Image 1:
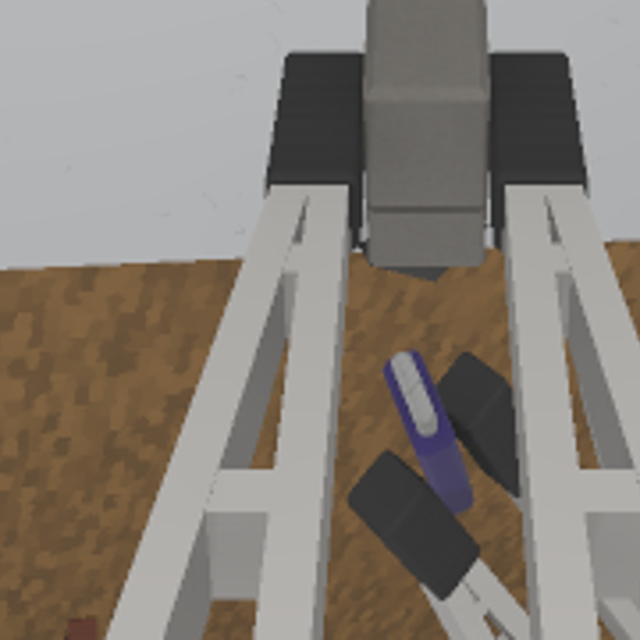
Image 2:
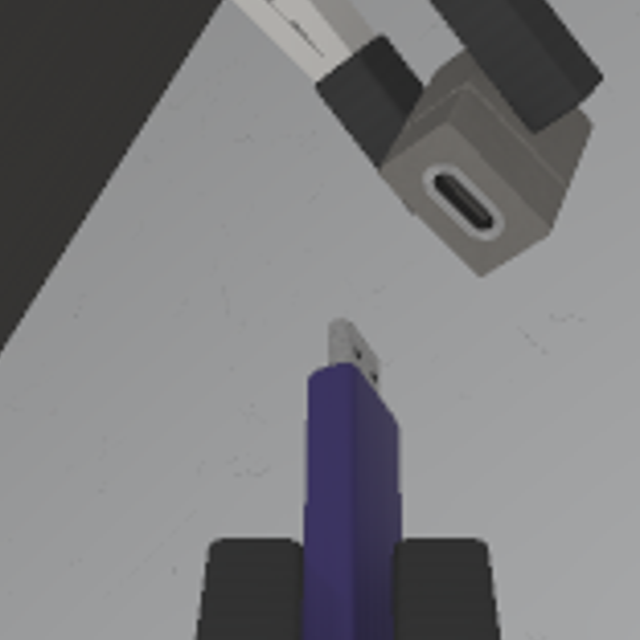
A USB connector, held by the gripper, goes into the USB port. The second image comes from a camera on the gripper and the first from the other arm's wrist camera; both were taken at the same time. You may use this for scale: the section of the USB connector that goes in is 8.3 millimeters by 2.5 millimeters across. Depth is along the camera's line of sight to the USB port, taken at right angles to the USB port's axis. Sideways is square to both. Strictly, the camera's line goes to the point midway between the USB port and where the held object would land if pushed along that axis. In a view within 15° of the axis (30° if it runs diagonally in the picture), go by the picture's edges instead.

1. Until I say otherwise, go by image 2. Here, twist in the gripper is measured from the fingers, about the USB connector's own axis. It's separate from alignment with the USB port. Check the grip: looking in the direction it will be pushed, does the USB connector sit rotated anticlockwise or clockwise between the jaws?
It sits rotated anticlockwise between the jaws.

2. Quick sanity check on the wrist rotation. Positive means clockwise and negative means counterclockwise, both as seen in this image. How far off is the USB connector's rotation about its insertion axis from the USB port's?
23°

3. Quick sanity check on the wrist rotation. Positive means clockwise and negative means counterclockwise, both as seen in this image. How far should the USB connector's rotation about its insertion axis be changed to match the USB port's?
-23°

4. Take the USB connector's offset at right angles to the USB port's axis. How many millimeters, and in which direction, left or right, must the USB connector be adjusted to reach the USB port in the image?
3.6 mm, right

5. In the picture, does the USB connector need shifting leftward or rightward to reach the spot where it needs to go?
It needs shifting rightward.

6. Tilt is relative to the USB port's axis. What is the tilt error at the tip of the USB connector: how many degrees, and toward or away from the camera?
4° toward the camera

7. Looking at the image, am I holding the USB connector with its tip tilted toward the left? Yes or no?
Yes

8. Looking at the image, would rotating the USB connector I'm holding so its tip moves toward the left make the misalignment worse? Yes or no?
Yes
